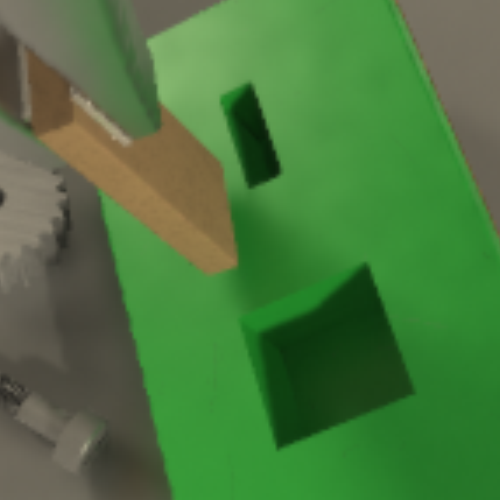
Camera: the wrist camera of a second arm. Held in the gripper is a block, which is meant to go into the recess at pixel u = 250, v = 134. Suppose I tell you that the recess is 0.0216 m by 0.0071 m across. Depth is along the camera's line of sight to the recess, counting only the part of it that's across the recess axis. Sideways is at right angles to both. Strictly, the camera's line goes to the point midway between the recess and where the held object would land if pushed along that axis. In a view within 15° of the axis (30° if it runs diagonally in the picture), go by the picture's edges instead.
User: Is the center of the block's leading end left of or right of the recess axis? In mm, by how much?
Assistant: Left, 15.3 mm
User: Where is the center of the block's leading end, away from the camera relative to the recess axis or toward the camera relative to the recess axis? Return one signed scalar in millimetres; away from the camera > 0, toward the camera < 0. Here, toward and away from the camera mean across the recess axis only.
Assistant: -11.1
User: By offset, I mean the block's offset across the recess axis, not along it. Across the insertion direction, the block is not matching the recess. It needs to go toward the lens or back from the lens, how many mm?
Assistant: Back from the lens, 11.1 mm.
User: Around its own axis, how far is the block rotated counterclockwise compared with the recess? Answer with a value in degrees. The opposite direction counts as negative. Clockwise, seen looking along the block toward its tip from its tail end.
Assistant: -7
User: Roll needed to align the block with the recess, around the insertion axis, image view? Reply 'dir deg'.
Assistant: ccw 7
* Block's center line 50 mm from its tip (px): (70, 87)
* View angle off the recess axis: 35 degrees
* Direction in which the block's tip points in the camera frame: [0.40, 0.38, 0.84]
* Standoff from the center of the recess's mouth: 5.4 mm
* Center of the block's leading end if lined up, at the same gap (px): (238, 121)
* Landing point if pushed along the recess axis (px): (225, 229)
